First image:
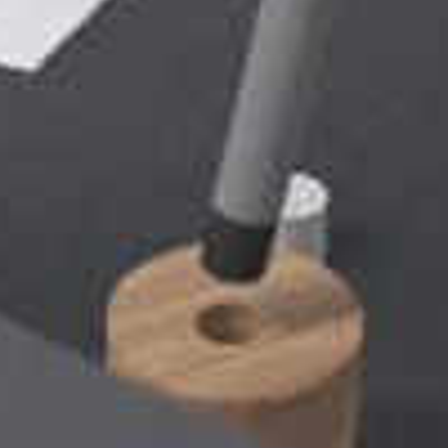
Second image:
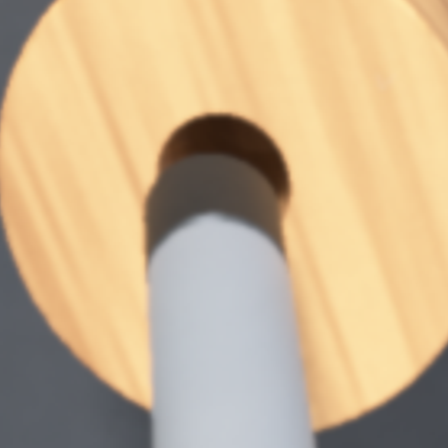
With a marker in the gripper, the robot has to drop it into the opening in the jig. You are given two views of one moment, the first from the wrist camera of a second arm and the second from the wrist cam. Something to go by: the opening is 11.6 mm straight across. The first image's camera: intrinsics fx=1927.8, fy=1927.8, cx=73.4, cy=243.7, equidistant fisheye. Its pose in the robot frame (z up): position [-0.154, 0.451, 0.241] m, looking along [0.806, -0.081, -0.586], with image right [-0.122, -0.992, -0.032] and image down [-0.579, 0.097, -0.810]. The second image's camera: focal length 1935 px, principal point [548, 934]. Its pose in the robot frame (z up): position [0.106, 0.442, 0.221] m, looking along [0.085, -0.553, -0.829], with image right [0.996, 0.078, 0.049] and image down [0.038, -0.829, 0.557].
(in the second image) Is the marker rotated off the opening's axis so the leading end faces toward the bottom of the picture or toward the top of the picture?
Up

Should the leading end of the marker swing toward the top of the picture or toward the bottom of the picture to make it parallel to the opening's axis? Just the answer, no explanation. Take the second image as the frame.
Down

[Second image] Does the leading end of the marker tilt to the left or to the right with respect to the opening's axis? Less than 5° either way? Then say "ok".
Left

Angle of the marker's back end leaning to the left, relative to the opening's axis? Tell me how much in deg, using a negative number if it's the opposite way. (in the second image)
-6.6
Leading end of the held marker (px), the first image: [230, 271]
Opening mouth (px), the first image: [229, 323]
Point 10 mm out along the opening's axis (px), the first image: [230, 274]
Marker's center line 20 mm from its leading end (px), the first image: [259, 160]
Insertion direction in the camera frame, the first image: [0.03, 0.81, 0.59]
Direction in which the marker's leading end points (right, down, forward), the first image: [-0.19, 0.88, 0.44]
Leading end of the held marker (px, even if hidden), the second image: [212, 214]
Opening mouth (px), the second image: [223, 183]
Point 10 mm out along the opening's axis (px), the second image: [212, 212]
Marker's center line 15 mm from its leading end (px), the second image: [221, 312]
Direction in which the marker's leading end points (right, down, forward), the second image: [-0.16, -0.74, 0.65]
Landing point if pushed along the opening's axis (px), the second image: [223, 183]
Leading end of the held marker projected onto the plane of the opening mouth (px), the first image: [229, 323]

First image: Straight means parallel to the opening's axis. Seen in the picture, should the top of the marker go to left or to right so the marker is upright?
left
